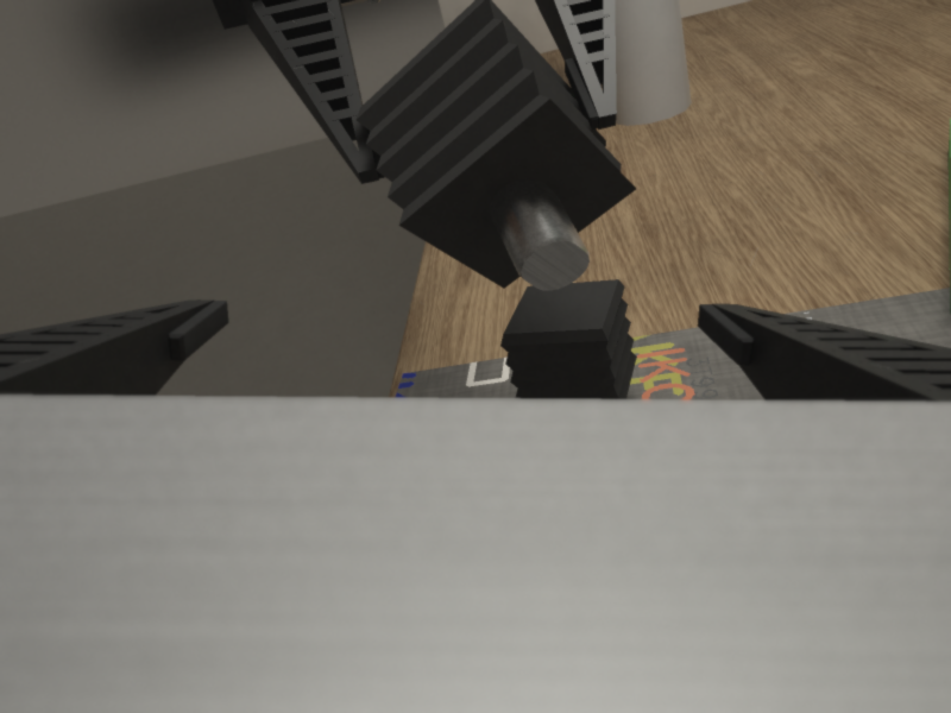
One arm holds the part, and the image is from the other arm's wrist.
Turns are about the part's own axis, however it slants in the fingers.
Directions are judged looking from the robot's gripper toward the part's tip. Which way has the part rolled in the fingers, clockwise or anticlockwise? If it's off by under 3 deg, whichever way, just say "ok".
clockwise
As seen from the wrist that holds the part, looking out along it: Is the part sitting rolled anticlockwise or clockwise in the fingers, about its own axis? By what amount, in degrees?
31 deg clockwise
